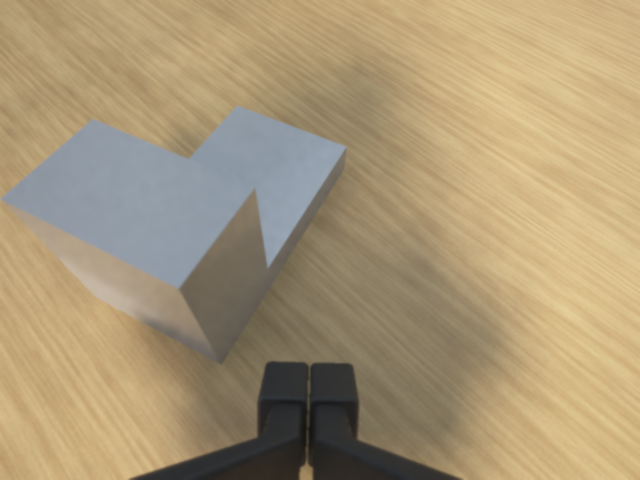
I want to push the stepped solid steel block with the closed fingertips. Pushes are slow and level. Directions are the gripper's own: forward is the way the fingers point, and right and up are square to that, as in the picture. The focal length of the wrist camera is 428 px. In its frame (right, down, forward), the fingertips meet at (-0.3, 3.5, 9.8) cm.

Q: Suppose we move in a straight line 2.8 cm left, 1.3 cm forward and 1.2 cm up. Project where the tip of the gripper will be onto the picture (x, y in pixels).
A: (199, 317)

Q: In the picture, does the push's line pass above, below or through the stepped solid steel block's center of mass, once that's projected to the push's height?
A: Below it

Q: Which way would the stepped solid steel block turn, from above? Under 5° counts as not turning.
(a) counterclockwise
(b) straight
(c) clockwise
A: c

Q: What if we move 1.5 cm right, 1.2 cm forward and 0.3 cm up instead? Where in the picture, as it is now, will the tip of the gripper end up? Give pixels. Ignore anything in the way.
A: (370, 357)

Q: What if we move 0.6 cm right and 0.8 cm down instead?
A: (335, 425)

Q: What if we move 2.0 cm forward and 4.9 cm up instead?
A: (315, 169)
